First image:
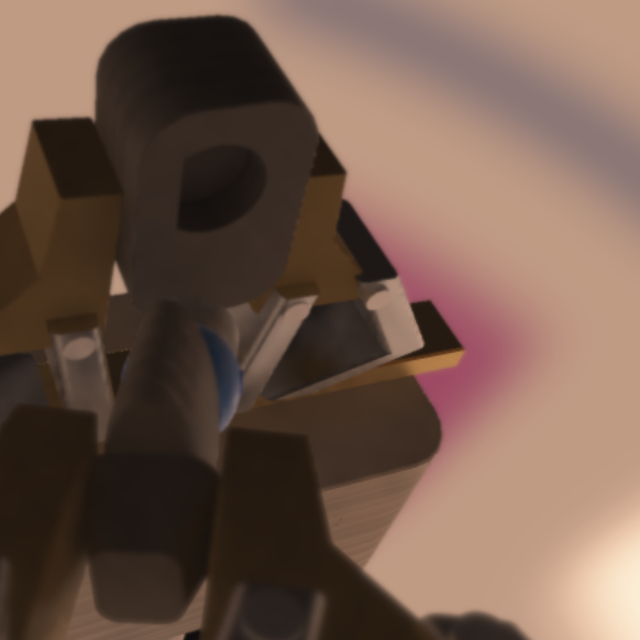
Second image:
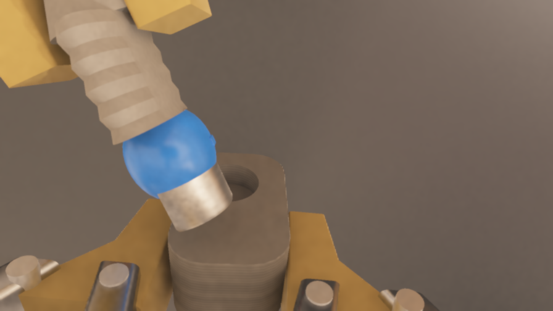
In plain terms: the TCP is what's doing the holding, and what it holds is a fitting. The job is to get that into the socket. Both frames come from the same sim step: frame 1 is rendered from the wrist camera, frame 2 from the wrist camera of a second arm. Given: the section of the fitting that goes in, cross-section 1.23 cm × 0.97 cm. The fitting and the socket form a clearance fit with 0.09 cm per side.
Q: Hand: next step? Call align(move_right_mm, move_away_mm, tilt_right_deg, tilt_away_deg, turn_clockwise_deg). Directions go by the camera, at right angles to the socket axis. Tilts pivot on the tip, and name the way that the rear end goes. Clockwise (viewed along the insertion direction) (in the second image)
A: align(5.2, 17.9, 24, -22, 6)
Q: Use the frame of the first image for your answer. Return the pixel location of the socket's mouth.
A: (213, 190)
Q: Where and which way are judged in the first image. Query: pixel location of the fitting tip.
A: (192, 332)
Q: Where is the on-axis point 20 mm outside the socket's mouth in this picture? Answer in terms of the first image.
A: (276, 311)
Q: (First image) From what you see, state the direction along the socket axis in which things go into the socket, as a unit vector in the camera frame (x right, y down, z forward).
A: [-0.37, -0.73, 0.58]
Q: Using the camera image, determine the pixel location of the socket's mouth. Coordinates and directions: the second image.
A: (227, 181)
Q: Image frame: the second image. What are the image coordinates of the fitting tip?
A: (201, 212)
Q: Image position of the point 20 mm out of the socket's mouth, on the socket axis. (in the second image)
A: (229, 100)
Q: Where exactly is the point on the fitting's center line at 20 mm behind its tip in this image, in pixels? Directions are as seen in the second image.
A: (147, 106)
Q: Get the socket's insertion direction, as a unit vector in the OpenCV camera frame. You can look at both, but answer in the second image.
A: [-0.08, 0.84, 0.54]
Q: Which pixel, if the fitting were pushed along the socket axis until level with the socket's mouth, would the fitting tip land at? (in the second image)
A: (202, 240)
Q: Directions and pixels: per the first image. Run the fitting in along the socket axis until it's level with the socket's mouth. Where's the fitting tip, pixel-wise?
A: (176, 295)
